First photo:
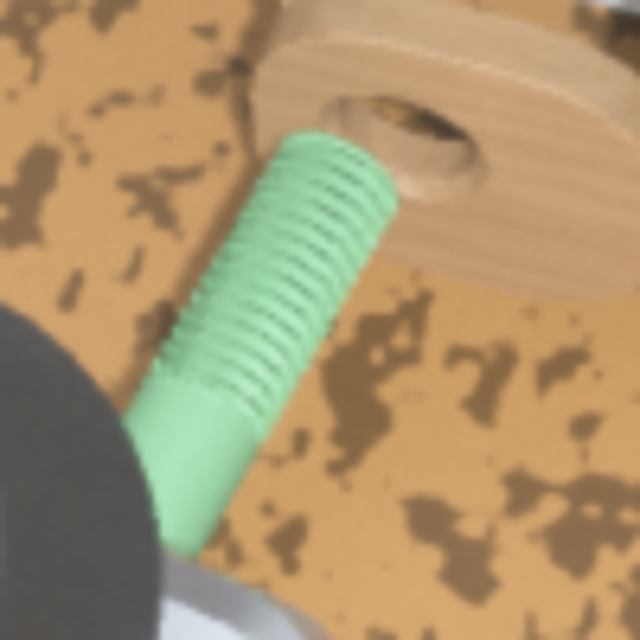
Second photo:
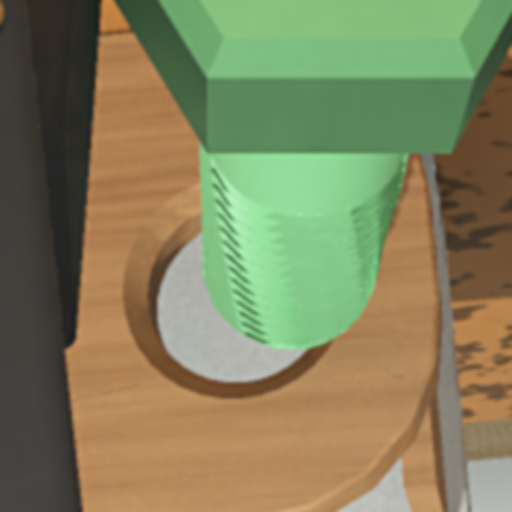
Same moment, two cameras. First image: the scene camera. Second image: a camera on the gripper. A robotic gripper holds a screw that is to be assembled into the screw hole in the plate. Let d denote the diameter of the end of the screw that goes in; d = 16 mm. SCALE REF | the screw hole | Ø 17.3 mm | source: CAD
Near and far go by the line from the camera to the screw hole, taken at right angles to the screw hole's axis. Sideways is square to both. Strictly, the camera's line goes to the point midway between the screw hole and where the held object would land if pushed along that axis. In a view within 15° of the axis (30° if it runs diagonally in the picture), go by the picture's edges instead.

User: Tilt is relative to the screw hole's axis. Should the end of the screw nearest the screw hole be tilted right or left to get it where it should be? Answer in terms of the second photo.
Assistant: right

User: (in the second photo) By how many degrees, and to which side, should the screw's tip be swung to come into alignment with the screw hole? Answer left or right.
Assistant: 8 degrees, right

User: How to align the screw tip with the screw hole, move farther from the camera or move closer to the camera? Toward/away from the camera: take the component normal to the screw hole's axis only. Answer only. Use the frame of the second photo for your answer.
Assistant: farther

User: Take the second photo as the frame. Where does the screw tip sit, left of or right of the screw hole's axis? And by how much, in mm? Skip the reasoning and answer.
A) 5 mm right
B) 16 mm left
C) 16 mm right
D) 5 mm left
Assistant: A

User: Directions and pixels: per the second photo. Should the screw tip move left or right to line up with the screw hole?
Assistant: left

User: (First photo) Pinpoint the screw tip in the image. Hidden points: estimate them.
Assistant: (342, 170)

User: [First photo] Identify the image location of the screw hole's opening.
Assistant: (402, 148)

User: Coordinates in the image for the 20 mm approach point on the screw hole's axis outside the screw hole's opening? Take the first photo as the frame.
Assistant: (349, 289)

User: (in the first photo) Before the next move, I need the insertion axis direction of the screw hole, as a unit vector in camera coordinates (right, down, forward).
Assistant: [0.31, -0.85, 0.42]

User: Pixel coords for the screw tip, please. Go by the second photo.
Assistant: (289, 267)

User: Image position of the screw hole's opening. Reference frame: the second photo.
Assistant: (235, 284)

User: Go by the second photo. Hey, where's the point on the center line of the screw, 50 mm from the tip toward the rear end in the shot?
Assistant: (315, 43)

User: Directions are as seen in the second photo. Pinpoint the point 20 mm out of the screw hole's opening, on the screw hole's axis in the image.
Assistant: (202, 218)

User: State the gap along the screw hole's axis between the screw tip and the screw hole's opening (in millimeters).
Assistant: 5 mm

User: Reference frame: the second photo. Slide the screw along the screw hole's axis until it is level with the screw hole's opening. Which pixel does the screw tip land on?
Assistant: (296, 283)

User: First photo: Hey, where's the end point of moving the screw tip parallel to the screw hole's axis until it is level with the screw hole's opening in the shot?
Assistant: (355, 134)

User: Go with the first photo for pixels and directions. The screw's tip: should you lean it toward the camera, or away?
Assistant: away

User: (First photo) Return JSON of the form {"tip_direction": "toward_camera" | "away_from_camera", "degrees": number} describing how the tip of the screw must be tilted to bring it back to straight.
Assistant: {"tip_direction": "away_from_camera", "degrees": 2}
